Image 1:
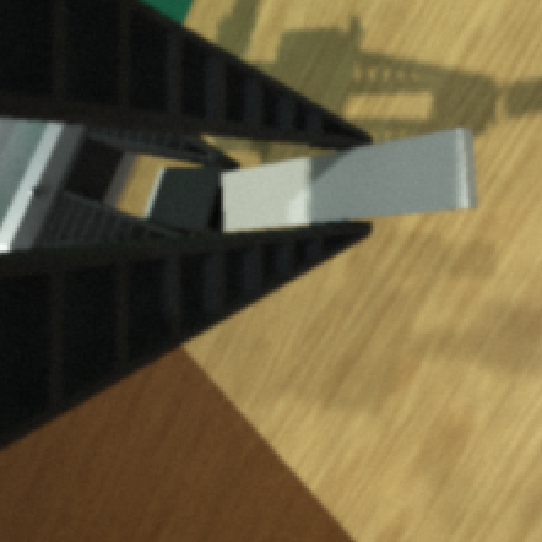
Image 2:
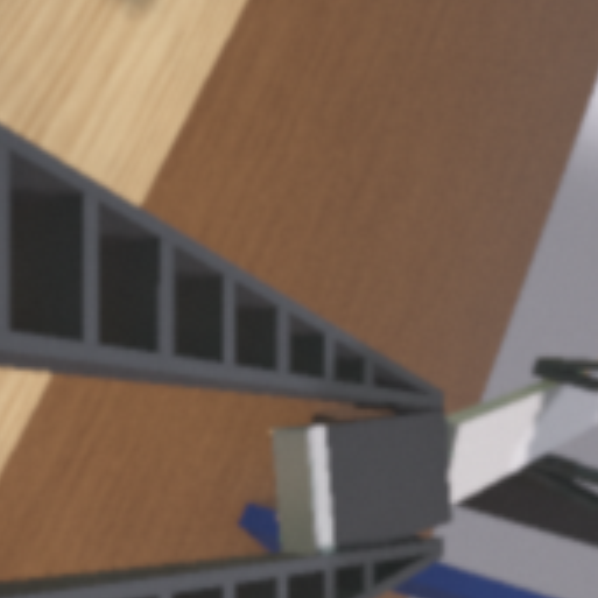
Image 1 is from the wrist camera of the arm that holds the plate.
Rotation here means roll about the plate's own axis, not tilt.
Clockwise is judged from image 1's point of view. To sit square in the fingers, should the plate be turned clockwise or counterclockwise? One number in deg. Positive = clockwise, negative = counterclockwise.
0

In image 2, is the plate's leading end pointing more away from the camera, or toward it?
toward
